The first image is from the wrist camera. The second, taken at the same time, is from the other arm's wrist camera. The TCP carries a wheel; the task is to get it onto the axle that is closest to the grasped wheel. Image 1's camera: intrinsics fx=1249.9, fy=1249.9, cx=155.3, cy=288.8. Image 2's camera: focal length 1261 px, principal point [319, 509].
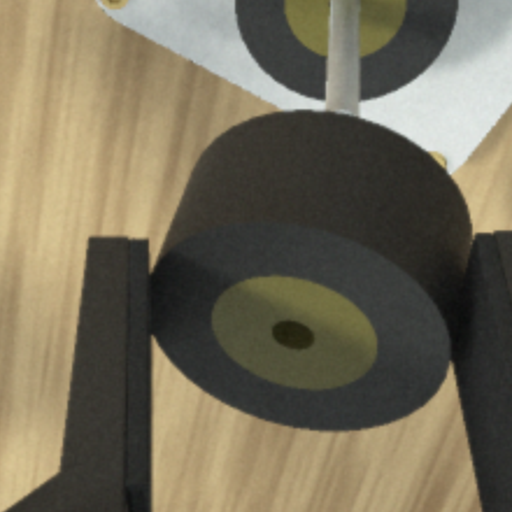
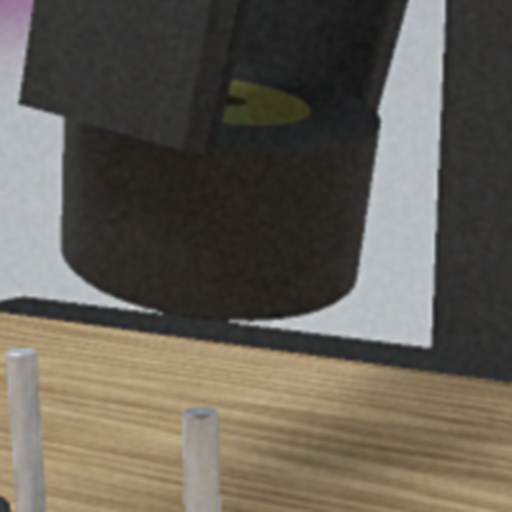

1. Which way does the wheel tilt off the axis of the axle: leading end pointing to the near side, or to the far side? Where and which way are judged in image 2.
Far side
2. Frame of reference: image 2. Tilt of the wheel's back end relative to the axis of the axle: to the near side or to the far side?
Near side
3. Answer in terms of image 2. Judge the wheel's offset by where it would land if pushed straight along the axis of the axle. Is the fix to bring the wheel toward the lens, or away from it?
Away from the lens, 3 mm.
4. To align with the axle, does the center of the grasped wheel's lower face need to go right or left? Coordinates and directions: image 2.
Left
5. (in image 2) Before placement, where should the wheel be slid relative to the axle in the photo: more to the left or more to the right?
It should be slid more to the left.
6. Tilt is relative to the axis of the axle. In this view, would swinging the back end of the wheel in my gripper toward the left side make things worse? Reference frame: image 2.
No
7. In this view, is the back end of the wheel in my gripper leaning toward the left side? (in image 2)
No
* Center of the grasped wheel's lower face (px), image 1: [326, 218]
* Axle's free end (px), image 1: [341, 126]
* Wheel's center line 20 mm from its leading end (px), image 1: [295, 326]
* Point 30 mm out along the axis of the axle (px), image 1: [337, 239]
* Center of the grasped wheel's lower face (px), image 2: [211, 263]
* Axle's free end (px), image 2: [200, 410]
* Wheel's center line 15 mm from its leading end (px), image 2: [220, 152]
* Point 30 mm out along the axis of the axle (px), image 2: [195, 192]
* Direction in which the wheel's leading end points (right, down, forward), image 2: [-0.13, 0.84, 0.52]
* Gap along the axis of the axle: 21 mm
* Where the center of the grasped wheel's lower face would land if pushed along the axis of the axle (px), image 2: [213, 415]
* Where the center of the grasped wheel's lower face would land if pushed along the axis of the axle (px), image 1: [330, 142]
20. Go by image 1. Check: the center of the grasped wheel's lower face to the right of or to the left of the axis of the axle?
Left
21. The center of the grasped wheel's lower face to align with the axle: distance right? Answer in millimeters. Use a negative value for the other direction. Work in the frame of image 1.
2
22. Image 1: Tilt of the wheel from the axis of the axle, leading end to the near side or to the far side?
Near side
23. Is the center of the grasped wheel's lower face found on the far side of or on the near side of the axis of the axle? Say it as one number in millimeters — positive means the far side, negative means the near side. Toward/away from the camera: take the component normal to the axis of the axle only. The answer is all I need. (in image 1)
3
